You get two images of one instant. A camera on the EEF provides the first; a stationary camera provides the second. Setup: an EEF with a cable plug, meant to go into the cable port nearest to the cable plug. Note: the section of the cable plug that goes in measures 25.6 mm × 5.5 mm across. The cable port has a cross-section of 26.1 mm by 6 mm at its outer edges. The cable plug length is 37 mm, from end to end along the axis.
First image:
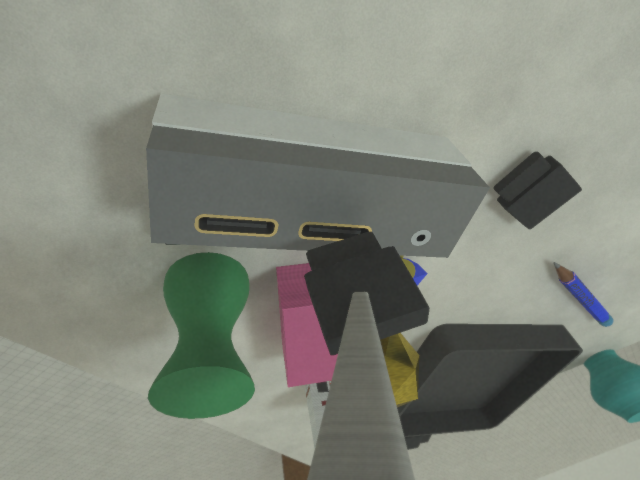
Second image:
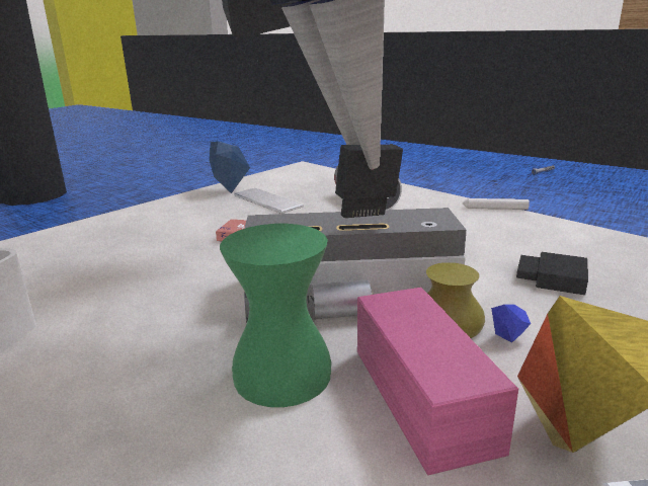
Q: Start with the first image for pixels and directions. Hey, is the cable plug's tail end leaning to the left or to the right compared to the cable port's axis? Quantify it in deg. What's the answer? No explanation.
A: right, 5°
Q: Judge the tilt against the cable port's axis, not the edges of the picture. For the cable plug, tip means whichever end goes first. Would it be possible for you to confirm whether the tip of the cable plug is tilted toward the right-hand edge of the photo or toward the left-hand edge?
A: It is tilted toward the left-hand edge.
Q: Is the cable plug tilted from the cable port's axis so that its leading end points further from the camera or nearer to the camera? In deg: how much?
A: nearer, 5°
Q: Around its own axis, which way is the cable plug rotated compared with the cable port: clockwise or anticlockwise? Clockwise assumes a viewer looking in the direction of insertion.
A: anticlockwise
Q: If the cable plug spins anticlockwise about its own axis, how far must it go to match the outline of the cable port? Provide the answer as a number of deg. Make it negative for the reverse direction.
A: -22
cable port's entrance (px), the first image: (335, 232)
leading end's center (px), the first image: (339, 245)
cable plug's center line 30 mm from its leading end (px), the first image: (370, 312)
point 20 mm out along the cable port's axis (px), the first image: (348, 270)
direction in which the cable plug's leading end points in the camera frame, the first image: [-0.28, -0.69, 0.67]
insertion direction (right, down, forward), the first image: [-0.18, -0.66, 0.73]
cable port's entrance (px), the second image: (362, 226)
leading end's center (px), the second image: (363, 214)
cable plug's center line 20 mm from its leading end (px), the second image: (367, 179)
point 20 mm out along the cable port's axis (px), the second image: (363, 191)
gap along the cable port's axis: 7.1 mm
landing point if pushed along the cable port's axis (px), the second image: (362, 227)
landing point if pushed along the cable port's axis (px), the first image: (335, 232)
